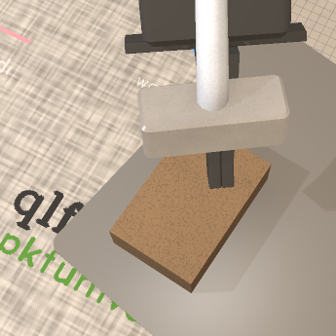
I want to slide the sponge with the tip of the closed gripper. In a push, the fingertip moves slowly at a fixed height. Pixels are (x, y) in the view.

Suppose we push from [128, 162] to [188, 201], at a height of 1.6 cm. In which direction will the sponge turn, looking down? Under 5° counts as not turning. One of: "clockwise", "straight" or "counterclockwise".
straight
